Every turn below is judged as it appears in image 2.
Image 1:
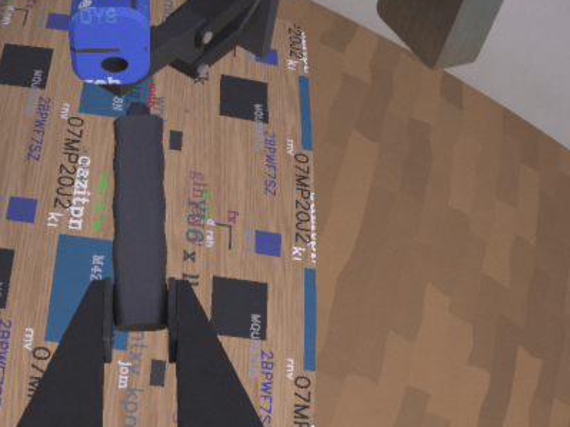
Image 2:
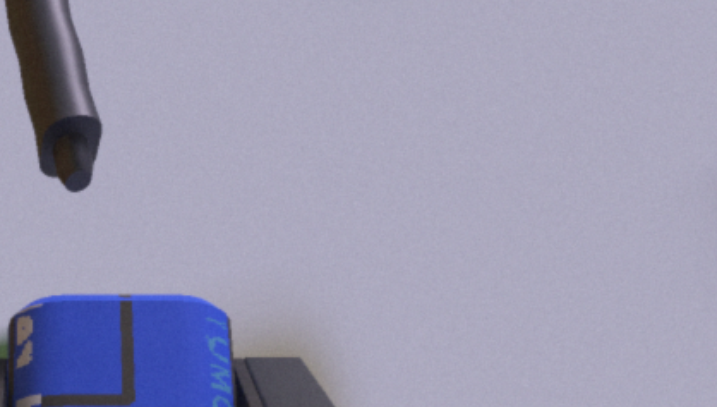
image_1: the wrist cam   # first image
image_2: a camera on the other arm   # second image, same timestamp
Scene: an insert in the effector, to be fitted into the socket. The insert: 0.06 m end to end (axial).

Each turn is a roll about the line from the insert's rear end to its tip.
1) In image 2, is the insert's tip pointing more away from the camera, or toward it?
Toward
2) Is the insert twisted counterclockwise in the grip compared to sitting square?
No
